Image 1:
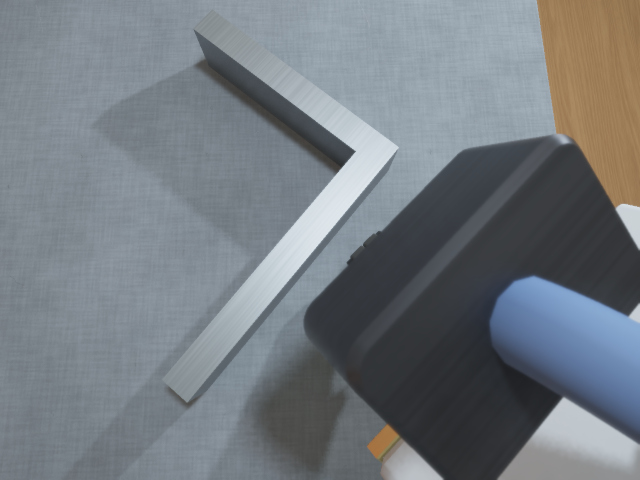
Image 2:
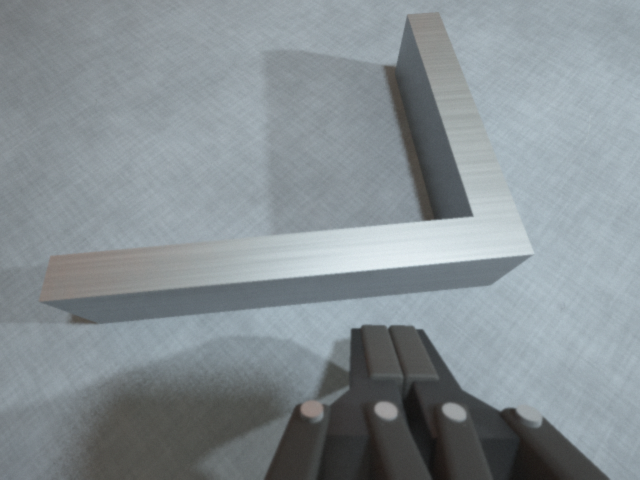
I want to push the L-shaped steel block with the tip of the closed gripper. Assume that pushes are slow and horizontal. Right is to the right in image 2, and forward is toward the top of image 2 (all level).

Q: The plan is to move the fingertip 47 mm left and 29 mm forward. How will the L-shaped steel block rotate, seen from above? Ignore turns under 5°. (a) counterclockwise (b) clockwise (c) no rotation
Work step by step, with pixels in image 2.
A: The push goes from [385, 352] to [246, 268].
In image 2, it goes mostly left.
The center of mass is at [362, 204].
The push's line passes below the center of mass.
Pushing left, below the center of mass, turns it clockwise.
Answer: b
